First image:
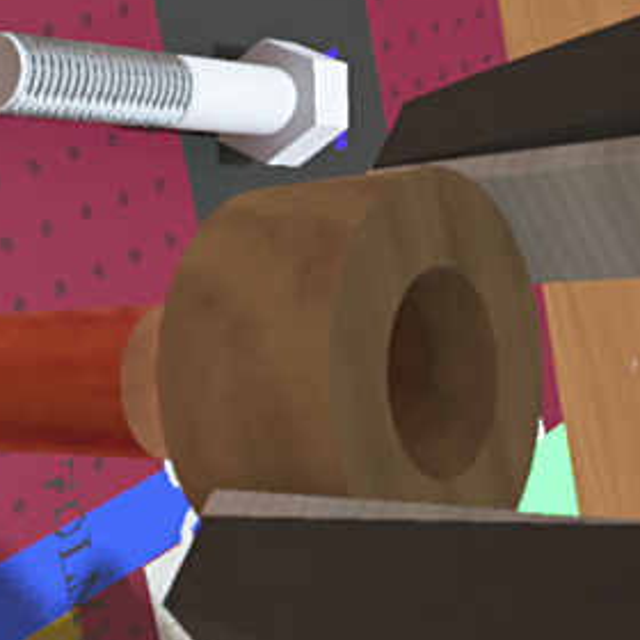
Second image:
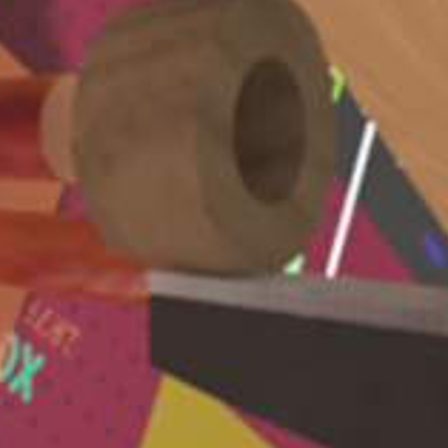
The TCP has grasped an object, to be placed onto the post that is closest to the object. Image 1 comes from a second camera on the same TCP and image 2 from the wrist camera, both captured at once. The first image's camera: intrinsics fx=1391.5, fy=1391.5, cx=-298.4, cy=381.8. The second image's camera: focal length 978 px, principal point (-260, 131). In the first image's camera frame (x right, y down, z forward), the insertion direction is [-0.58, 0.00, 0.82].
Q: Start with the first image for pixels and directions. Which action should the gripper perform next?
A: It's lined up and straight, so guide it straight on.
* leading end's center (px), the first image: (271, 375)
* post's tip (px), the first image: (171, 382)
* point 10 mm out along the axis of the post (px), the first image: (288, 381)
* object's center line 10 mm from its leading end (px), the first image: (406, 373)
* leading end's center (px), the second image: (148, 131)
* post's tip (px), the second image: (75, 128)
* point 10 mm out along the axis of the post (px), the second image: (158, 128)
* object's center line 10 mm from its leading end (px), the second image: (244, 131)
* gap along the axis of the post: 8.7 mm
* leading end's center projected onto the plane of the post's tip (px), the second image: (77, 131)
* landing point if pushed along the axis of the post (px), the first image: (170, 376)
